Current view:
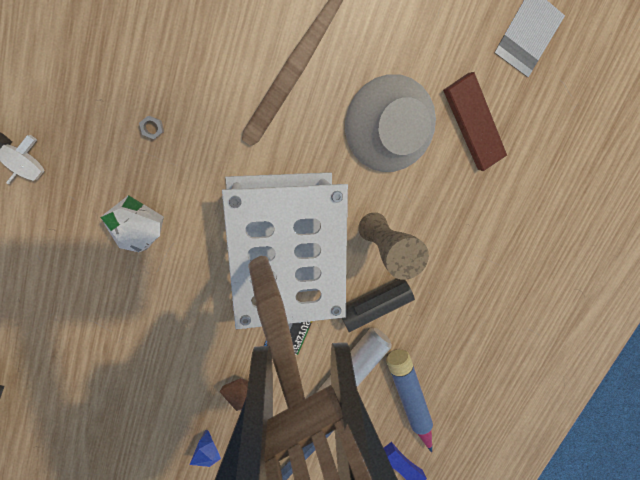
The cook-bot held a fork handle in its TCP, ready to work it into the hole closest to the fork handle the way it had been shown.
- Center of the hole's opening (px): (261, 254)
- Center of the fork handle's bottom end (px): (257, 259)
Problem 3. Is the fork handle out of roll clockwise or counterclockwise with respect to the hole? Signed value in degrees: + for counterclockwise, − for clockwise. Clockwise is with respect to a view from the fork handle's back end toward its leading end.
23
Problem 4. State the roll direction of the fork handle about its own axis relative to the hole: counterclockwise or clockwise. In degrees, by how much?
Counterclockwise, 23°
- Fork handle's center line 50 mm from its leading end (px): (271, 310)
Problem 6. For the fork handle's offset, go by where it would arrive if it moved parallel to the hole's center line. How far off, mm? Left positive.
2 mm
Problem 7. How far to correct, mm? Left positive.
-2 mm
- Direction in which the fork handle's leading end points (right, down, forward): [-0.25, -0.30, 0.92]
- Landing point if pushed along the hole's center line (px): (257, 254)
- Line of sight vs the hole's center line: 22°
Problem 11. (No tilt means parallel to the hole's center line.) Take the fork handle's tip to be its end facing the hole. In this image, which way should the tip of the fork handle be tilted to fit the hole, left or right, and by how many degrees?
Right, 4 degrees
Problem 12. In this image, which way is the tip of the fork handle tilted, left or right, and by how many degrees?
Left, 4 degrees
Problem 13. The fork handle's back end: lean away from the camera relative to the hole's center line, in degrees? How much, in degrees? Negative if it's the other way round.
-1
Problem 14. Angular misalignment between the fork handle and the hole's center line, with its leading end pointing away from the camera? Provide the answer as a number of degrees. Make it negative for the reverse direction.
1
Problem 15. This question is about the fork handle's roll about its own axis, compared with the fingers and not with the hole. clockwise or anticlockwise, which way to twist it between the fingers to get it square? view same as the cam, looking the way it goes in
clockwise
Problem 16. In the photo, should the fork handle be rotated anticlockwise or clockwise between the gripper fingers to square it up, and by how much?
It should be rotated 23° clockwise between the fingers.
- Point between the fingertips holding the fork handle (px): (301, 352)
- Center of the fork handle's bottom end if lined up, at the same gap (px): (262, 259)
